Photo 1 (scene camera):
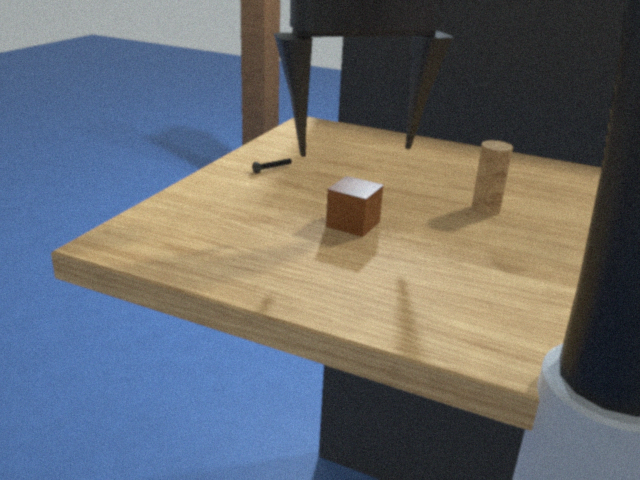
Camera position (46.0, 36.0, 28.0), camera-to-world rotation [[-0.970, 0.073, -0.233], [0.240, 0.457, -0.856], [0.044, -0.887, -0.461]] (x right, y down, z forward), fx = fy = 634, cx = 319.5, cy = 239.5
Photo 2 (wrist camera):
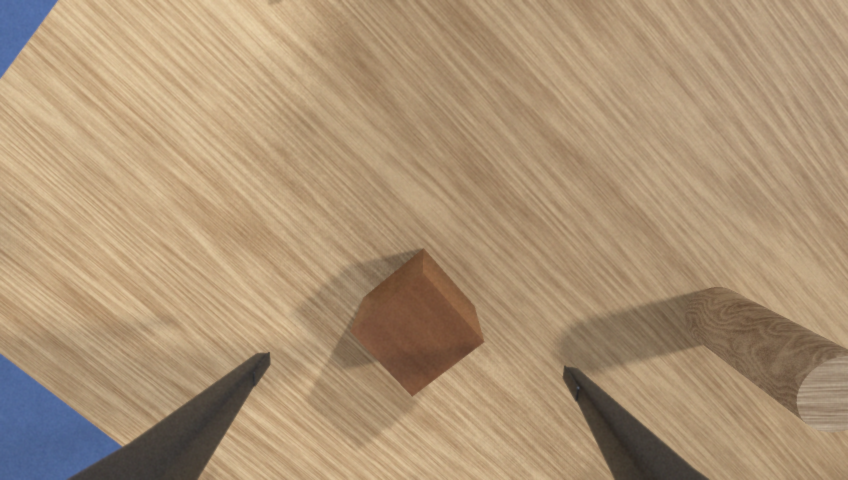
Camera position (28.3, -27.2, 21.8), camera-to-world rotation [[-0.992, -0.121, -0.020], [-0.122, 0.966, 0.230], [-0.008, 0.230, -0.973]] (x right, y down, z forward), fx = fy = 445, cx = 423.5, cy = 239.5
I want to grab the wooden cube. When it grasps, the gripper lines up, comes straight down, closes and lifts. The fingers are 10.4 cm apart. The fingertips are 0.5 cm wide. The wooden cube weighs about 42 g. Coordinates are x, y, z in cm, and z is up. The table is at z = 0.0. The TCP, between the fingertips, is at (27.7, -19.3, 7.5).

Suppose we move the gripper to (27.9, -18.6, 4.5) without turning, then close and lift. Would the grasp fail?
Yes.

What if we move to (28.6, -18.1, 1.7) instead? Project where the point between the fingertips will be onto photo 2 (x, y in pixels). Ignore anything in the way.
(398, 325)

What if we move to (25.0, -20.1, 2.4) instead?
(478, 299)

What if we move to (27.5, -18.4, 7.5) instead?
(418, 389)

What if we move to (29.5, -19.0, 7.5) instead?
(365, 367)
